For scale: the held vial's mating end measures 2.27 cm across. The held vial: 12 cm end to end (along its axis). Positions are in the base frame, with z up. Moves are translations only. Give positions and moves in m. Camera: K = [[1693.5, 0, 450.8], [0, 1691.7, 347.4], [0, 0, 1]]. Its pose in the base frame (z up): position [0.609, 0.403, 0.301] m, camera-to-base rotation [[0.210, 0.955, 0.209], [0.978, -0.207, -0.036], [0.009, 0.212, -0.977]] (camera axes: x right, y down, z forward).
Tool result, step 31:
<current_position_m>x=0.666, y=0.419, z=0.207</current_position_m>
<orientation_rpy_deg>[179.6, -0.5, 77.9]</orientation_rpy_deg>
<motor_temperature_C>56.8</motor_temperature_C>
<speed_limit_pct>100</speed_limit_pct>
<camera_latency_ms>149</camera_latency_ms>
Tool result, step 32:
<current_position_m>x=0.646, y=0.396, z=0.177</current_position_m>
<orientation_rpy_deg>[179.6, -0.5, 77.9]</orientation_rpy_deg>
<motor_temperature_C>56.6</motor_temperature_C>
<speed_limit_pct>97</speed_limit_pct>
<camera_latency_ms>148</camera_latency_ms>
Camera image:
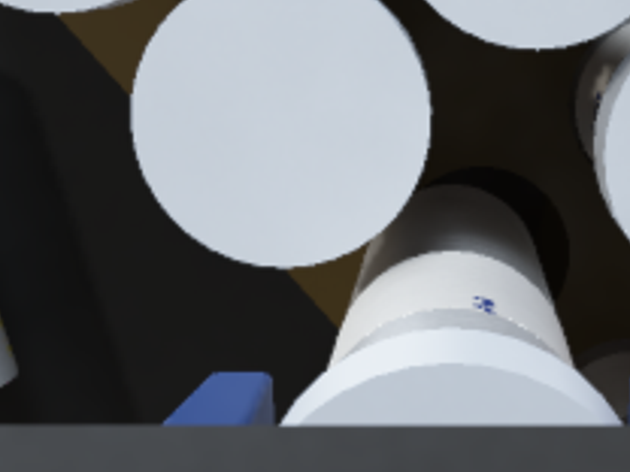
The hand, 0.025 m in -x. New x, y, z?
x=0.621, y=0.396, z=0.177
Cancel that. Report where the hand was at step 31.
x=0.666, y=0.419, z=0.207
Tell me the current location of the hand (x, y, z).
x=0.646, y=0.396, z=0.177
